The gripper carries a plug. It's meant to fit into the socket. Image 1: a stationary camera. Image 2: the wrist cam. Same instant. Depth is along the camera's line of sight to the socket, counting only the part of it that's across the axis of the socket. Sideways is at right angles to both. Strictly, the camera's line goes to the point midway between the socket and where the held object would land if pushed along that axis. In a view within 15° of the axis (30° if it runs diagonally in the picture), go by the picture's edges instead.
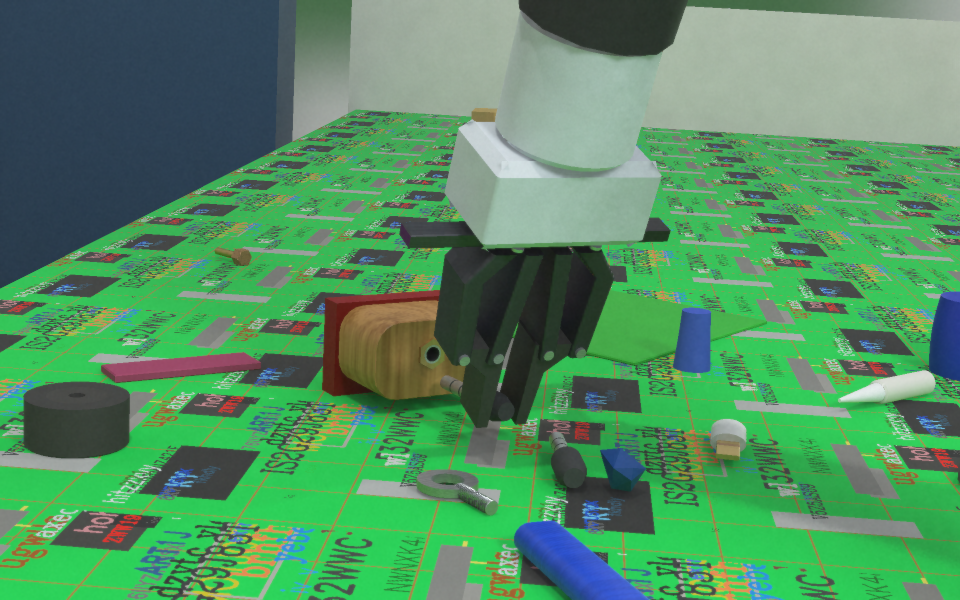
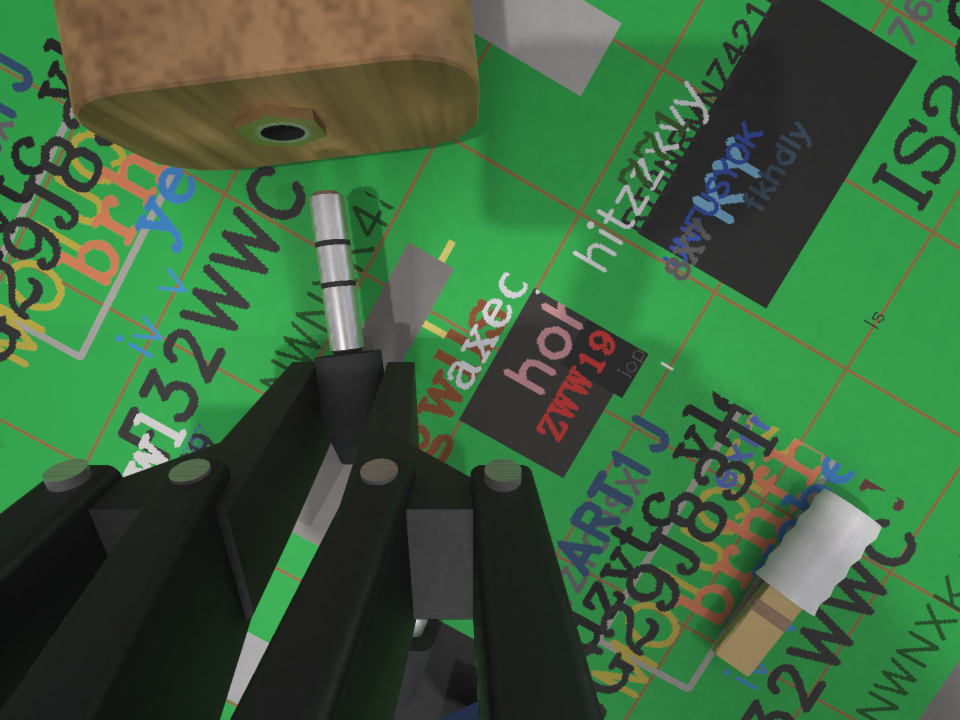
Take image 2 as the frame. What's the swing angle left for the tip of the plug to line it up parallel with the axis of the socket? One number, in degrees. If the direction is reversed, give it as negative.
0

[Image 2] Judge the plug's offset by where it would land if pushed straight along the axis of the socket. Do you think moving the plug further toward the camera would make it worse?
No

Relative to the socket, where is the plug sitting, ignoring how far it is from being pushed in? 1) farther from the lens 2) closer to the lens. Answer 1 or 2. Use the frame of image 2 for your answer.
1
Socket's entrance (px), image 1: (432, 354)
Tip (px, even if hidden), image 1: (445, 381)
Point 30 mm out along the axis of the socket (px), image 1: (467, 370)
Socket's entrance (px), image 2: (283, 133)
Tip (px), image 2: (325, 193)
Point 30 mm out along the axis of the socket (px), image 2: (309, 317)
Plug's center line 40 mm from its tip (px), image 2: (355, 405)
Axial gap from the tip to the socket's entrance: 7.3 mm
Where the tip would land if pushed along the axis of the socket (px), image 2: (320, 152)
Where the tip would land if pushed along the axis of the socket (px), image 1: (436, 377)
